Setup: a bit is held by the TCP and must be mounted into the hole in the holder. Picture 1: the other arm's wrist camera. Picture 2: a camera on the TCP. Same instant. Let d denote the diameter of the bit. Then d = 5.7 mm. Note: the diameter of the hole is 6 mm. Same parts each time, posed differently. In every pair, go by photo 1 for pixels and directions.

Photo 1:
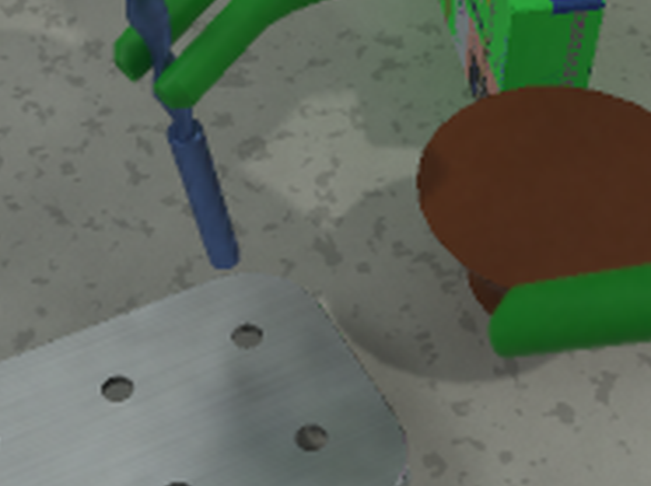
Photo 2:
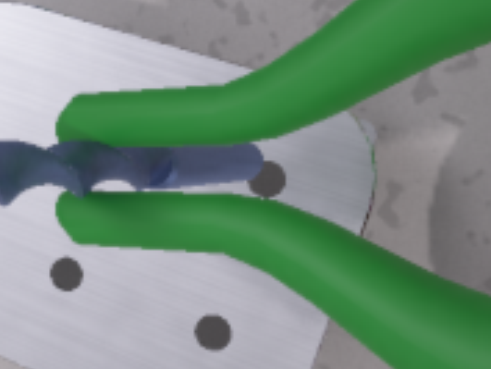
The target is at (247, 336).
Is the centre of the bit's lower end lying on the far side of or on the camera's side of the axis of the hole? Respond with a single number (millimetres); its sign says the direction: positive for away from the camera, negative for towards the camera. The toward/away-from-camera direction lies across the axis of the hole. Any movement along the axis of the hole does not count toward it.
+2
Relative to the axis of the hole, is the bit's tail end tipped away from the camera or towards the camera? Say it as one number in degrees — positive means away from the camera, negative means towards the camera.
-6
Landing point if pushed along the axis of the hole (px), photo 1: (233, 329)

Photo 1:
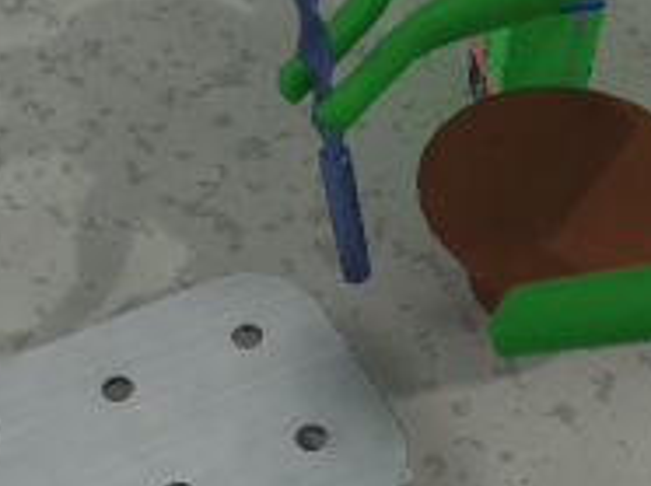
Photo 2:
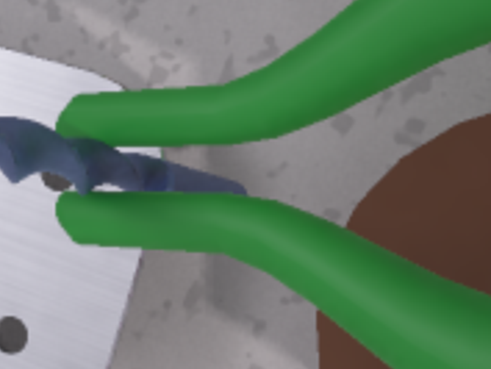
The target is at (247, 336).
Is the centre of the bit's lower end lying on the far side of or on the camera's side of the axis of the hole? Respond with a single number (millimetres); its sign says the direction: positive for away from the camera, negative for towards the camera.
+14
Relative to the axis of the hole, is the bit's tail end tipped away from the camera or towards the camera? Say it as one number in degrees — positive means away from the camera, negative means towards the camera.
-3
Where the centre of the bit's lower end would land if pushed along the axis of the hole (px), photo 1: (357, 276)

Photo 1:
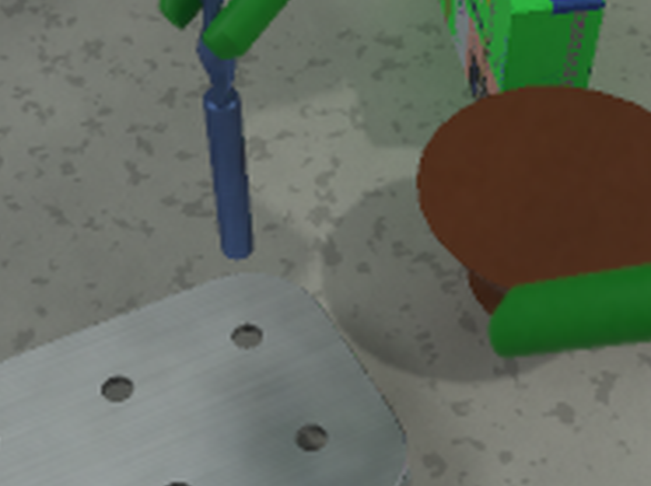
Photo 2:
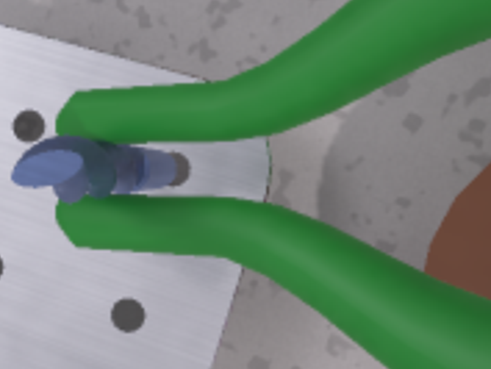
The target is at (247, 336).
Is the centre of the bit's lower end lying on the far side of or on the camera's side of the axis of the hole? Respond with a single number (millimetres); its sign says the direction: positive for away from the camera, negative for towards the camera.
0
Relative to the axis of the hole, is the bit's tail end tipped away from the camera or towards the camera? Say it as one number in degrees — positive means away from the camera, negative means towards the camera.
0
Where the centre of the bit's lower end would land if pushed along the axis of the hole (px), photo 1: (247, 336)
